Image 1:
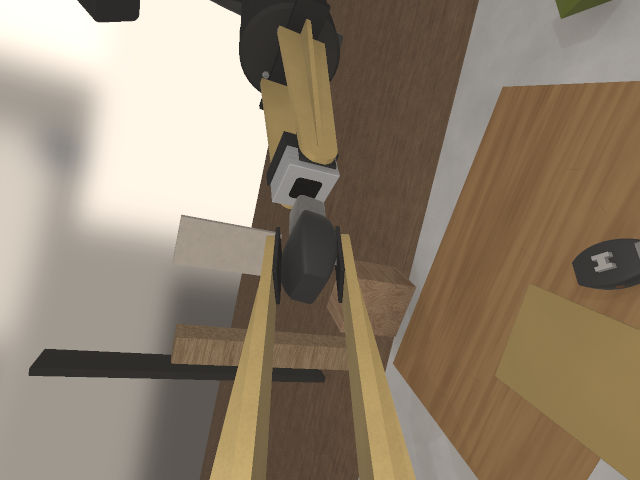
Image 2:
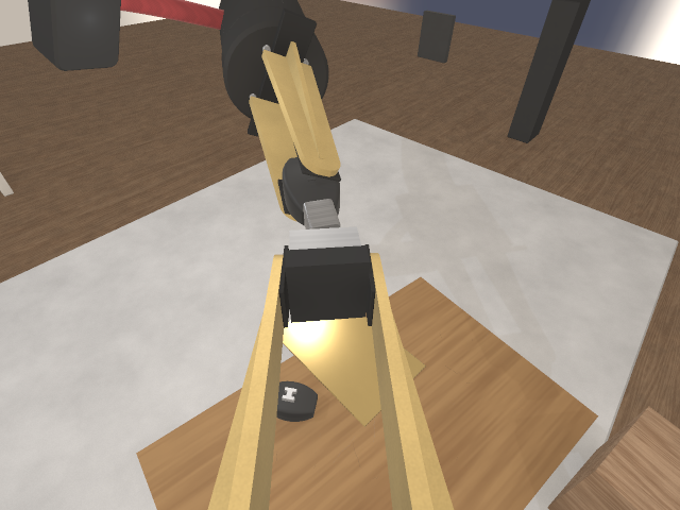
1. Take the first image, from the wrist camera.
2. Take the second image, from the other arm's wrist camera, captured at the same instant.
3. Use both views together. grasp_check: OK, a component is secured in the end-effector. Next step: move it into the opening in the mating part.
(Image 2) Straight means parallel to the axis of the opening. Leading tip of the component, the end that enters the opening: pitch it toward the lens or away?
Toward the lens

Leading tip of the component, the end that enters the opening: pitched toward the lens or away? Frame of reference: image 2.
Away

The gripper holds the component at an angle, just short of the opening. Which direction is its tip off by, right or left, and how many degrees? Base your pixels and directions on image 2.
Right, 7 degrees

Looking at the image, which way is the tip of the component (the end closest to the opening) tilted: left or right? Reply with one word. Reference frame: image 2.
right

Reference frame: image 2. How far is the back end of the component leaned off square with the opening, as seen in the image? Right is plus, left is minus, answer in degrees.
-7°

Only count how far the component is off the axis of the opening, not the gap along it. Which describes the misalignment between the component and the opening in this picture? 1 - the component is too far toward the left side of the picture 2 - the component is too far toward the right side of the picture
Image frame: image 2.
2

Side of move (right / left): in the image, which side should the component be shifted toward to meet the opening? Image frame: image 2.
Left

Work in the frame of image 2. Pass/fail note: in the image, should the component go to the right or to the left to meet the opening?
To the left
